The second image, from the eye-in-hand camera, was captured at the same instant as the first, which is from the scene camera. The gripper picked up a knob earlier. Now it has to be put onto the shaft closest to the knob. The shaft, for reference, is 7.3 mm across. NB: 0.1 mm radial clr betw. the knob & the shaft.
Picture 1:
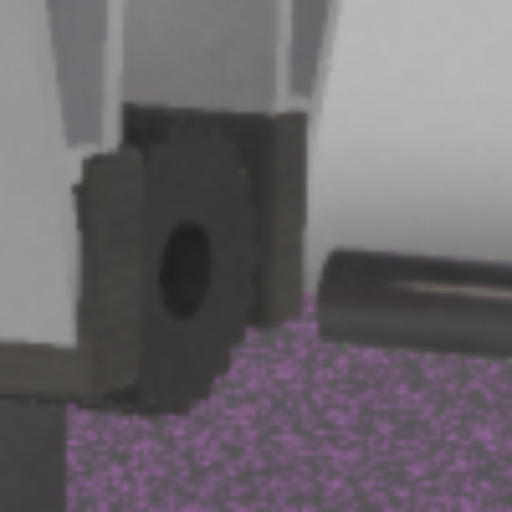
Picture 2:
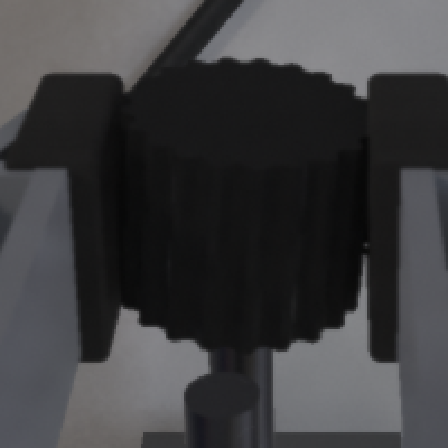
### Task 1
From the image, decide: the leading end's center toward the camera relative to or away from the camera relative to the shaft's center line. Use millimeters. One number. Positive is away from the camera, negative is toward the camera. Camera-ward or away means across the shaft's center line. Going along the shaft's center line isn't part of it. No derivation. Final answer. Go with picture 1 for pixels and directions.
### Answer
1.7
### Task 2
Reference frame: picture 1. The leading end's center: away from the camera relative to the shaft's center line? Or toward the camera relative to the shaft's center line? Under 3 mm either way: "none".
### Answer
none
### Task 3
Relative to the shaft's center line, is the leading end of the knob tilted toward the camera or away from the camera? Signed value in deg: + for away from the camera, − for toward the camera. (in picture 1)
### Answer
-5
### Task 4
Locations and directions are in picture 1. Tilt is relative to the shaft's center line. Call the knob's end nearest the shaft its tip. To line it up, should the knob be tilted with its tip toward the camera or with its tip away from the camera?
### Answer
Tilt it 5° with its tip away from the camera.
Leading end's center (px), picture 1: (186, 269)
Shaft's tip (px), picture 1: (335, 296)
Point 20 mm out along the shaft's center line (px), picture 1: (83, 273)
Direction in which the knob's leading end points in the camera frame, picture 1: [0.96, 0.09, -0.27]
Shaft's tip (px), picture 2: (221, 394)
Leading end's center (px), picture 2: (238, 282)
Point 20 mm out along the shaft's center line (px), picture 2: (215, 208)
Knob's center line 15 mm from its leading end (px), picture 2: (249, 135)
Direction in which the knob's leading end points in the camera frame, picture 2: [-0.09, 0.93, 0.36]
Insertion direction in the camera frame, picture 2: [0.00, 0.93, 0.36]
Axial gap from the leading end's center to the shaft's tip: 12.7 mm
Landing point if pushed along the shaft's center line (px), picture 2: (241, 398)
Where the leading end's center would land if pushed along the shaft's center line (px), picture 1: (345, 284)
